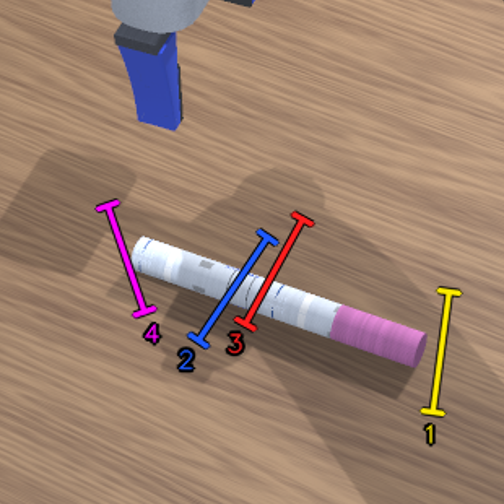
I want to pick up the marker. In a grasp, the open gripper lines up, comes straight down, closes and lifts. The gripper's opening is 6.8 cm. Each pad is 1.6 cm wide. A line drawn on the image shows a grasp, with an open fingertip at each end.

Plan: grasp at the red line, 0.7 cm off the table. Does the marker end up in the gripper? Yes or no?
Yes
